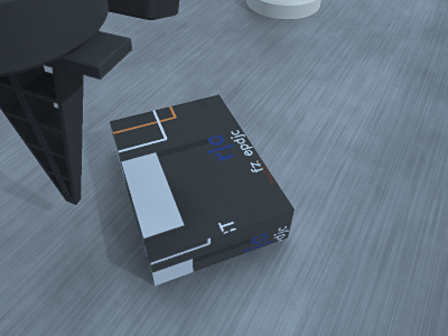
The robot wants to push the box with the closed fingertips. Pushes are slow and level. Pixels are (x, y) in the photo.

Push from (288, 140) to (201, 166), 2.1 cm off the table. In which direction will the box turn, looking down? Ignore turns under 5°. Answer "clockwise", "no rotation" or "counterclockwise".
no rotation

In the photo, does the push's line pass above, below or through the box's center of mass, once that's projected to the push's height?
Through it

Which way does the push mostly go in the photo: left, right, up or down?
left
